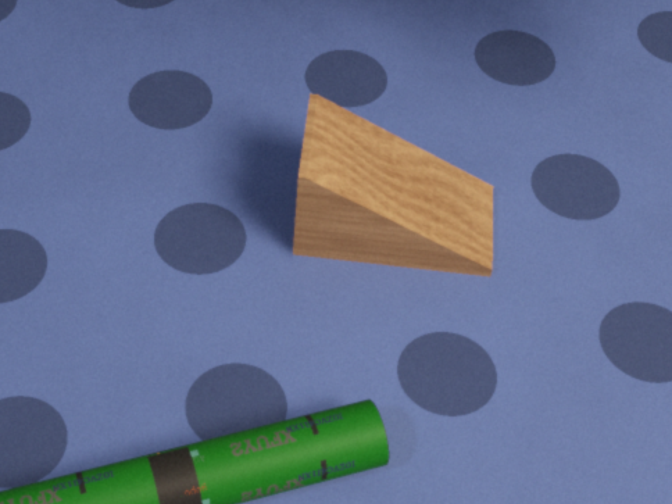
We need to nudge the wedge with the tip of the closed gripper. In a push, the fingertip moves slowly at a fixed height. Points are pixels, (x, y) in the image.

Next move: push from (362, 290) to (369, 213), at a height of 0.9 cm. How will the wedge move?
It slides along with almost no turn.
